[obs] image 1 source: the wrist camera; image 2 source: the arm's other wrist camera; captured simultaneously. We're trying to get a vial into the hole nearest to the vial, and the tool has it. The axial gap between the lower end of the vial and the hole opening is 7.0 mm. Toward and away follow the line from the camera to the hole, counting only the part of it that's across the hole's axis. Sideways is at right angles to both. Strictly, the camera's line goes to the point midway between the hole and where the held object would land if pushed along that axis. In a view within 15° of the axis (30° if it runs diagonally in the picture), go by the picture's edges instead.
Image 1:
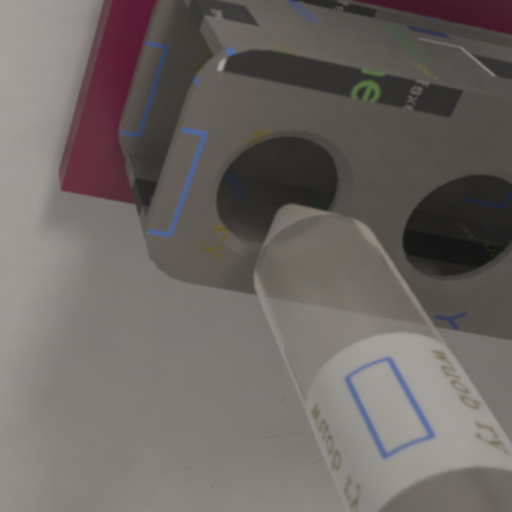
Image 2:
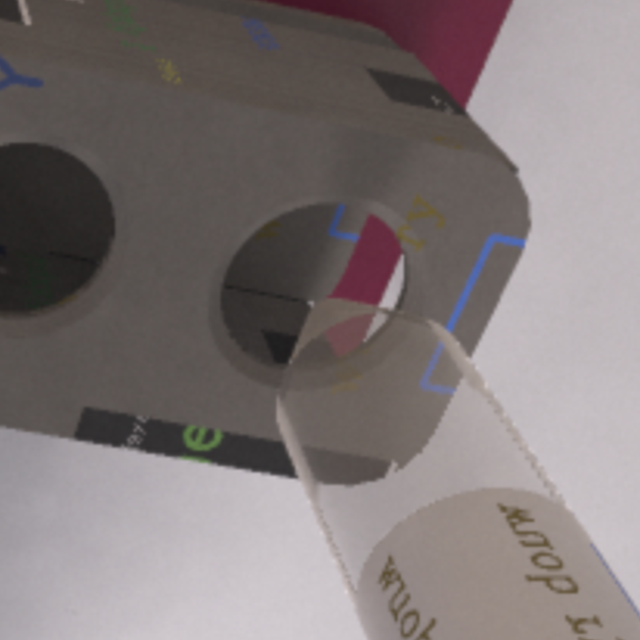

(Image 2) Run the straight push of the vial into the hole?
Yes. It's lined up and straight, so slide it straight in.
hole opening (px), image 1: (280, 197)
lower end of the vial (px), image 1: (289, 217)
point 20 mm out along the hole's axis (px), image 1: (306, 248)
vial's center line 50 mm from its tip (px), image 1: (372, 374)
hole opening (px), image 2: (317, 296)
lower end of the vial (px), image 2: (329, 317)
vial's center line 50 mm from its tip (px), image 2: (455, 551)
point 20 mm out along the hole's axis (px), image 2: (357, 371)
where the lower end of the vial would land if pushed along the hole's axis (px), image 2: (316, 292)
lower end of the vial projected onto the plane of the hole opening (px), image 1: (280, 200)

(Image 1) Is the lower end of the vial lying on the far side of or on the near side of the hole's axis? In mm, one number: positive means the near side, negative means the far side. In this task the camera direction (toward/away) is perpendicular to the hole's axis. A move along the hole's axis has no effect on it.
-0.6
